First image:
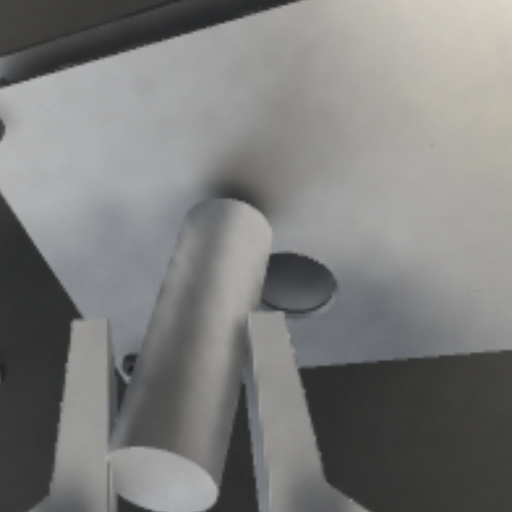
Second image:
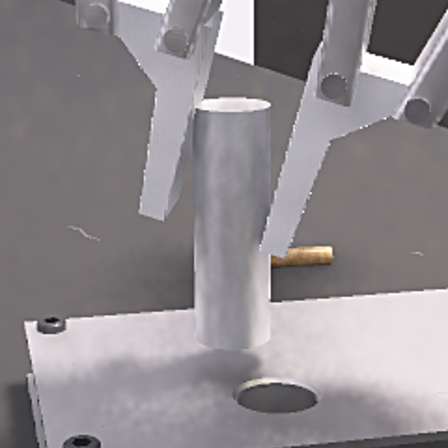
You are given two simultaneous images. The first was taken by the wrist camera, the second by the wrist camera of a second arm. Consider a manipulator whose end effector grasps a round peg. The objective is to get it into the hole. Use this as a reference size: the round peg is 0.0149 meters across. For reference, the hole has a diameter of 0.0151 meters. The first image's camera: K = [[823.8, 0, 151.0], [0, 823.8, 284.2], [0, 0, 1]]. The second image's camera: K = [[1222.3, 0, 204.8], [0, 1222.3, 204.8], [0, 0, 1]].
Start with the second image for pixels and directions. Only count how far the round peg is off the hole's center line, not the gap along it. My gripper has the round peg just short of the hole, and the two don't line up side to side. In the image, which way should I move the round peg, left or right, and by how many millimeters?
Right, 8.5 mm
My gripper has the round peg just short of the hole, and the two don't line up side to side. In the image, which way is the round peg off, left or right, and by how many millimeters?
Left, 8.5 mm
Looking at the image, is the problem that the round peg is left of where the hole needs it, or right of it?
It's left of it.
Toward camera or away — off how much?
16.8 mm away from the camera.
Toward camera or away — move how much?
16.8 mm toward the camera.
